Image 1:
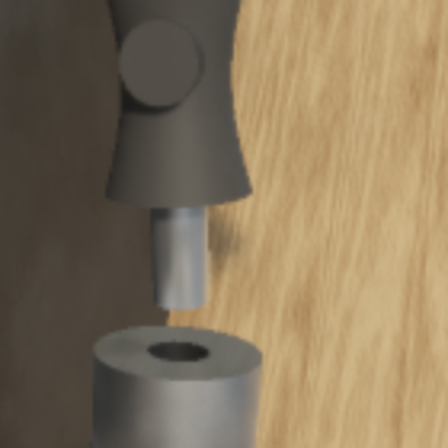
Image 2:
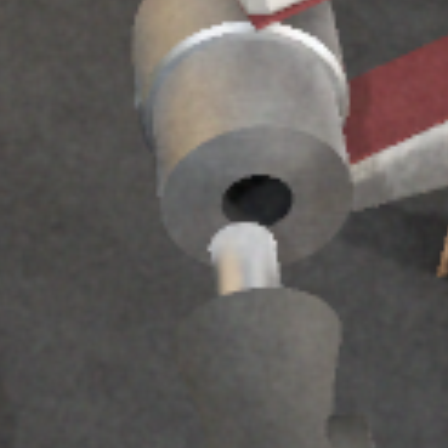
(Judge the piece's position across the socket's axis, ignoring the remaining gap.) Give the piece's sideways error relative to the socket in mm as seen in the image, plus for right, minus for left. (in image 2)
-2.1 mm
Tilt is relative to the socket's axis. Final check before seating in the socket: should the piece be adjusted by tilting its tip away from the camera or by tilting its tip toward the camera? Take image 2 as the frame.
It should be adjusted by tilting its tip 4° away from the camera.
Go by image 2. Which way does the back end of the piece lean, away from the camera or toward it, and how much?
Away from the camera, 4 degrees.
